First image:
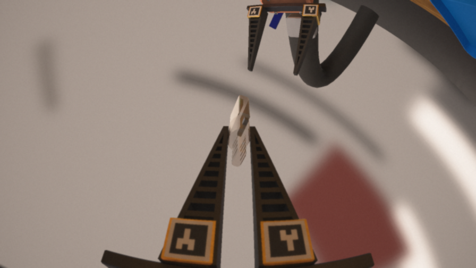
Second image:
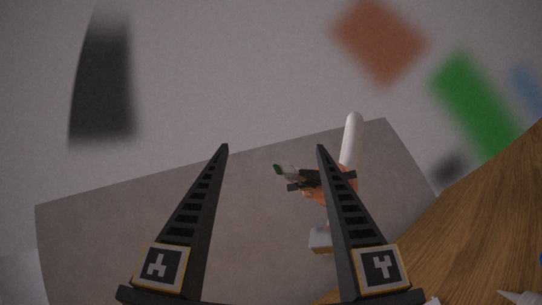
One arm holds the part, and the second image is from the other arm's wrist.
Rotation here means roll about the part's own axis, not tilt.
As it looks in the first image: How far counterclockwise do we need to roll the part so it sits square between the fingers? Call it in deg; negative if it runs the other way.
20
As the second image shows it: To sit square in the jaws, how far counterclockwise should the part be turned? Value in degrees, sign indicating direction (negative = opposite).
-20
